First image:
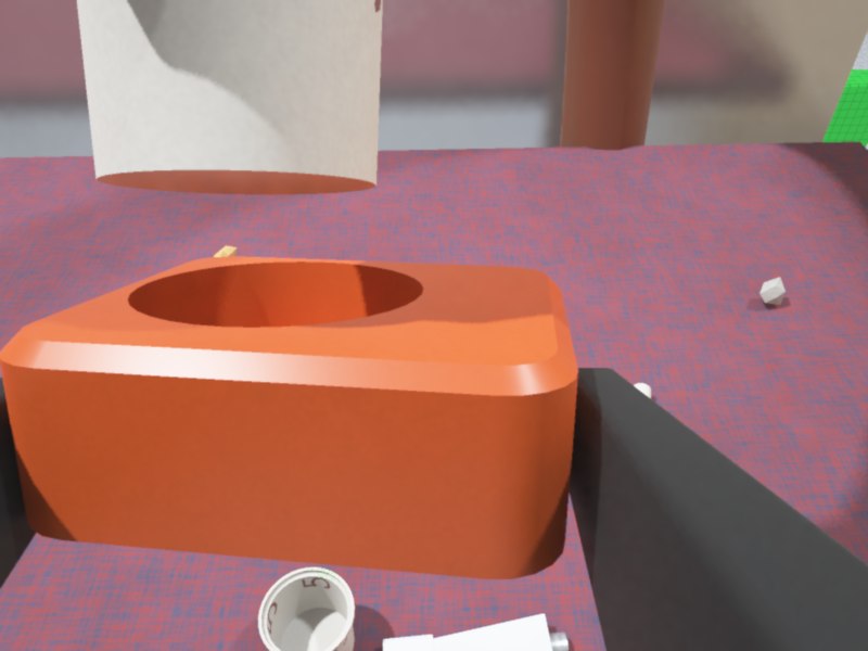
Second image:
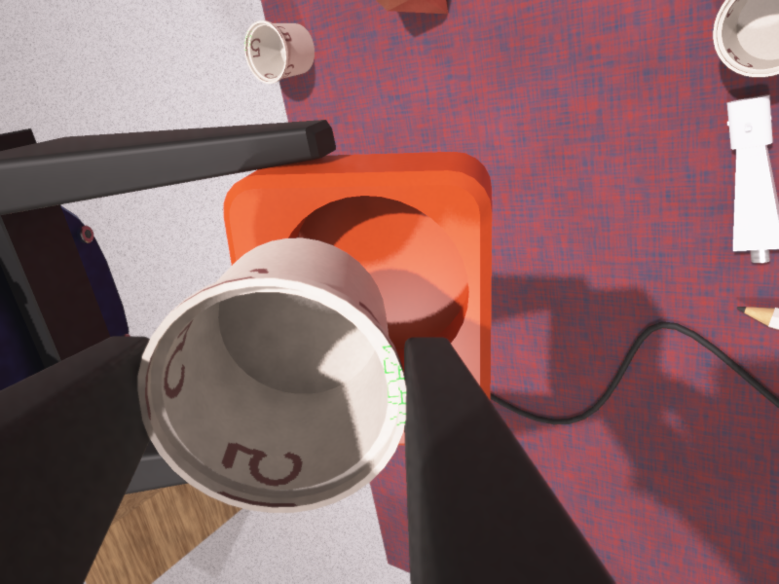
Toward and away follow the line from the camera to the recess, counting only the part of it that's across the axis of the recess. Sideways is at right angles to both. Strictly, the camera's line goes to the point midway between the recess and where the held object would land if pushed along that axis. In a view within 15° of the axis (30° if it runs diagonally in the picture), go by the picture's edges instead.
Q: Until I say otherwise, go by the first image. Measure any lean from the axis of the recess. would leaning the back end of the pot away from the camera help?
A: no

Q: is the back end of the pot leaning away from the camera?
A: yes

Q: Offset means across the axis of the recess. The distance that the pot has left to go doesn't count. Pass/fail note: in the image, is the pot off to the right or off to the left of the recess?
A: Off to the left

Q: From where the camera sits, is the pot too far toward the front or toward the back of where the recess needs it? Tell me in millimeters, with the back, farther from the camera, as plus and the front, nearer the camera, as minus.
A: -9 mm

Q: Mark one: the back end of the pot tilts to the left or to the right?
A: right

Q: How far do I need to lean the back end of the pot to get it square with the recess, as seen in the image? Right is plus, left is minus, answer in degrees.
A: -2°
